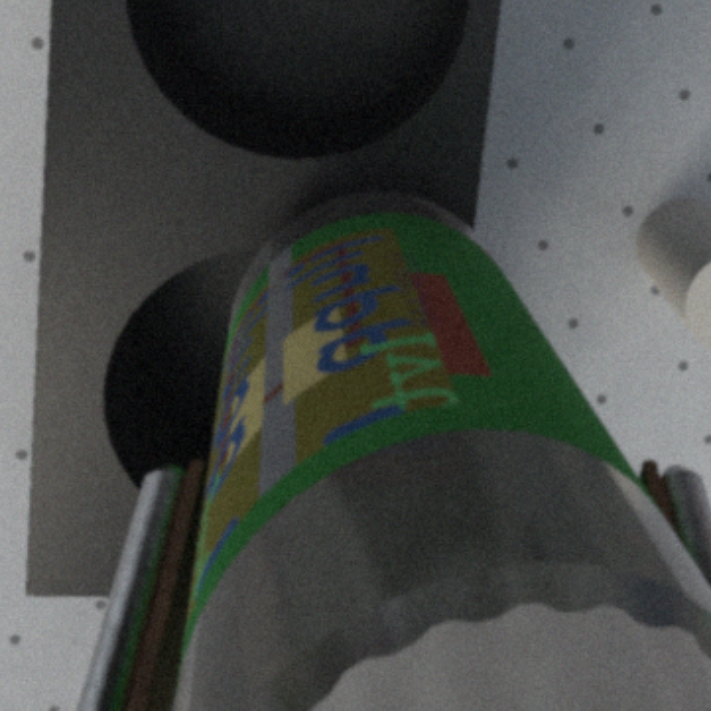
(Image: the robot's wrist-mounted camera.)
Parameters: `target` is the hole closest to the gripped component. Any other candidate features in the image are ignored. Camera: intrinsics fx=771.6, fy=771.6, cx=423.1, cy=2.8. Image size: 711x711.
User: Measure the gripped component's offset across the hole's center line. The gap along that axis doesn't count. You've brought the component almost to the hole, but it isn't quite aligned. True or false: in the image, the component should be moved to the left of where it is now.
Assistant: True
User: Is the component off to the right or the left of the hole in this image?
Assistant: The right
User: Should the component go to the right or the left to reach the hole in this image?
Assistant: The left
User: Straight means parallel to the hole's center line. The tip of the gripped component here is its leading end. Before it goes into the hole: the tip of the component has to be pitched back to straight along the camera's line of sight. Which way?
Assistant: Toward the lens
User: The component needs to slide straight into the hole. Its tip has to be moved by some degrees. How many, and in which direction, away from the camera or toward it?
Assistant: 3.6 degrees, toward the camera.
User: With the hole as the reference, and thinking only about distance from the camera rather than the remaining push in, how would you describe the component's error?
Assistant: Closer to the camera than the target
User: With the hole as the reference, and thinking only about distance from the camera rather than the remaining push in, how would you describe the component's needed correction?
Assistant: Further from the camera
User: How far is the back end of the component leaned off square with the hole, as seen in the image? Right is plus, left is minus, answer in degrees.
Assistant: 4.9°
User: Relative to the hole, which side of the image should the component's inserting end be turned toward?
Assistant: Right
